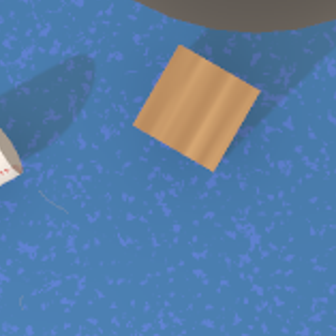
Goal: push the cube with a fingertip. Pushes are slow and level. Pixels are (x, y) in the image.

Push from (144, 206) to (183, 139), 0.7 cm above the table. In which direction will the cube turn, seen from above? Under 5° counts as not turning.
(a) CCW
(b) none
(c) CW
b
